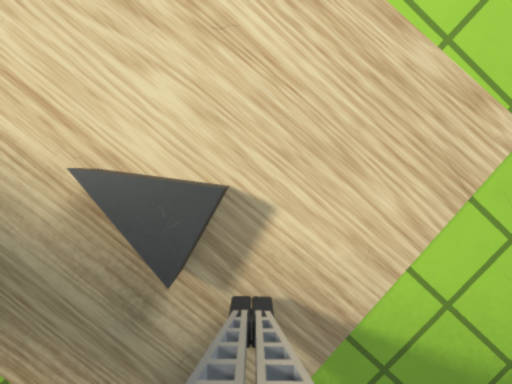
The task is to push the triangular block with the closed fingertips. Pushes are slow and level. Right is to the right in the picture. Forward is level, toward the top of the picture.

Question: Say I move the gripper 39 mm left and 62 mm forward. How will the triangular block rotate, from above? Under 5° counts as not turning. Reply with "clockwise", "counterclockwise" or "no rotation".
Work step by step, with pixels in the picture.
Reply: The push goes from (251, 308) to (177, 193).
In the picture, it goes mostly up.
The center of mass is at (162, 211).
The push's line passes right of the center of mass.
Pushing up, right of the center of mass, turns it counterclockwise.
Answer: counterclockwise
